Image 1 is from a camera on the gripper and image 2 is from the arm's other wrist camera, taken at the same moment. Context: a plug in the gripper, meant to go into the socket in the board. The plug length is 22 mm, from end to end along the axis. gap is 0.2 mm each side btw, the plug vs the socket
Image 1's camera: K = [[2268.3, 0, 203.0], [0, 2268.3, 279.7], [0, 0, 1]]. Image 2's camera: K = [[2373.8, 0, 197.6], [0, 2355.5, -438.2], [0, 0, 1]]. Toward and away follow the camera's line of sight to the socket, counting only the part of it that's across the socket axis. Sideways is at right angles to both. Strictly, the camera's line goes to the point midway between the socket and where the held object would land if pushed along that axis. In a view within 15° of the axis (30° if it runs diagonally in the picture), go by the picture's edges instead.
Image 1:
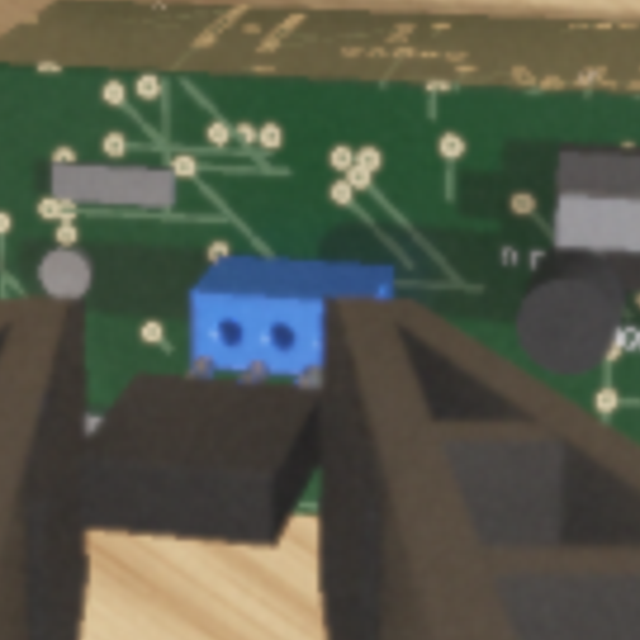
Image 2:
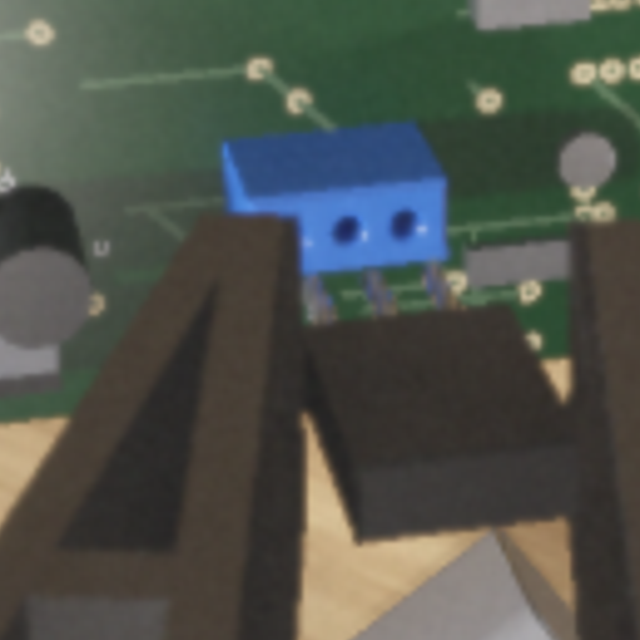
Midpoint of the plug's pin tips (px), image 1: (259, 369)
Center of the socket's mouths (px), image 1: (279, 337)
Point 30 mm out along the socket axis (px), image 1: (161, 522)
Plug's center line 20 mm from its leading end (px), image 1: (179, 492)
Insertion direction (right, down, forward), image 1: [0.24, -0.31, 0.92]
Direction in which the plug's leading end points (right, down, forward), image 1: [0.24, -0.31, 0.92]
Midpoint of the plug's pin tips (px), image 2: (372, 280)
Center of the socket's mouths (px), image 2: (349, 231)
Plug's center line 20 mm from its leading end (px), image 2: (463, 475)
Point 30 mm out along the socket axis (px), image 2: (484, 520)
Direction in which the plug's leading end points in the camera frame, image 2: [-0.15, -0.19, 0.97]
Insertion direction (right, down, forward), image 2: [-0.15, -0.19, 0.97]
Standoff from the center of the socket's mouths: 6 mm
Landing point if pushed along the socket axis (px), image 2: (349, 231)
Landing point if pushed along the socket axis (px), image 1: (279, 337)
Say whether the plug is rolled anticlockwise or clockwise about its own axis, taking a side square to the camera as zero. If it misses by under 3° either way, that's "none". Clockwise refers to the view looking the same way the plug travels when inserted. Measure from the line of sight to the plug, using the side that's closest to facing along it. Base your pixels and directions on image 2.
Clockwise
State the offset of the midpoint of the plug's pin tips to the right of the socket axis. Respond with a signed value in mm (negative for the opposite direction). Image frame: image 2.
0
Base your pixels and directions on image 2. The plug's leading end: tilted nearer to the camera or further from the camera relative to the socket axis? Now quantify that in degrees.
Nearer, 0.1°
